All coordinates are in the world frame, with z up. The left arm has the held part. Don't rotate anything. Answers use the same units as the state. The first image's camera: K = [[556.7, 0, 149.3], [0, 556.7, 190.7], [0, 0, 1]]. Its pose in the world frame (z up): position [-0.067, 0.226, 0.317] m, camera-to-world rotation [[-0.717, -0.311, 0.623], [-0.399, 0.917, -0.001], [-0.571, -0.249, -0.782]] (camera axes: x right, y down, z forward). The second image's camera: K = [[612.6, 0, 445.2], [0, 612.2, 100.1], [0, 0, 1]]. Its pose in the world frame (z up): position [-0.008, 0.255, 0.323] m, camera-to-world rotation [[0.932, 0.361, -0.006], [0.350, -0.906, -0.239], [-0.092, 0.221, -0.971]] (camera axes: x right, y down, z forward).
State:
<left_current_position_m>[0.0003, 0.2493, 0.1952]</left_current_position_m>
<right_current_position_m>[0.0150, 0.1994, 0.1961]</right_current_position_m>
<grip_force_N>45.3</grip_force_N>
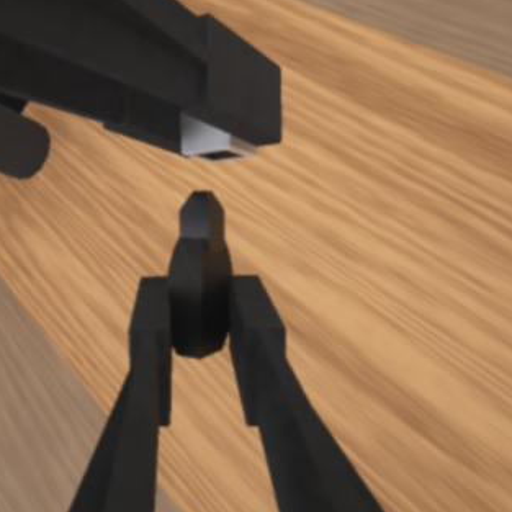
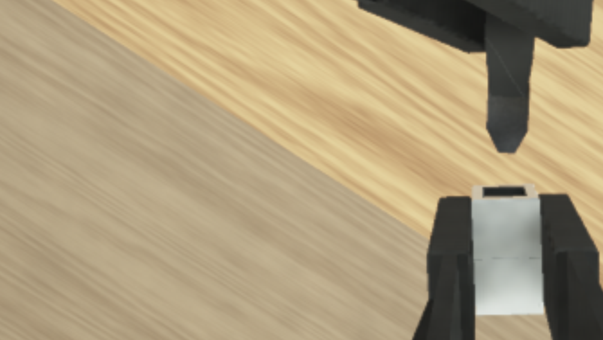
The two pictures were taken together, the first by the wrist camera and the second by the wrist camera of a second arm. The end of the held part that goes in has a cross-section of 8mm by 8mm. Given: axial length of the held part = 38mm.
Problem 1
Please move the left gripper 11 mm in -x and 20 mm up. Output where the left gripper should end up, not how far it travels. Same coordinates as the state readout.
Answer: [-0.0107, 0.2493, 0.2152]
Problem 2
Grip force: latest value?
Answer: 45.3 N
